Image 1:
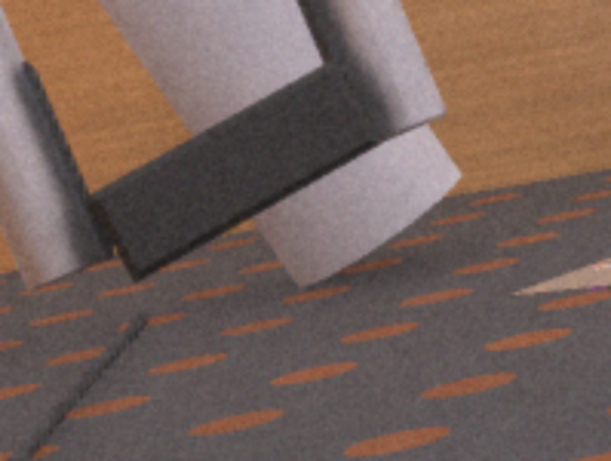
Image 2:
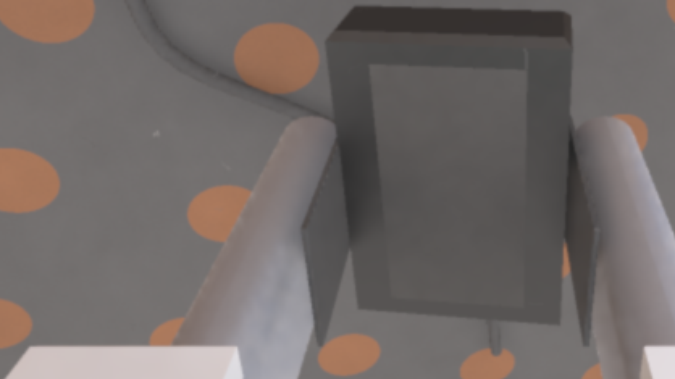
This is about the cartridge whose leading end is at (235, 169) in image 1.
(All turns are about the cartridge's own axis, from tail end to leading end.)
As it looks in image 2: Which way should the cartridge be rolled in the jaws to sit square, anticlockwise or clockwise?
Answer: anticlockwise
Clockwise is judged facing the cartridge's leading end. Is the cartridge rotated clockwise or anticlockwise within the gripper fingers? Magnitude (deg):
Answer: anticlockwise, 6°
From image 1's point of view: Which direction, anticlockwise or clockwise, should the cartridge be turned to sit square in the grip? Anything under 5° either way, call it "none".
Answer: clockwise
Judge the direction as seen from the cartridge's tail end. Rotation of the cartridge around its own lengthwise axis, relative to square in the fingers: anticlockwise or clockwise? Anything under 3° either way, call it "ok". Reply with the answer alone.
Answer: clockwise
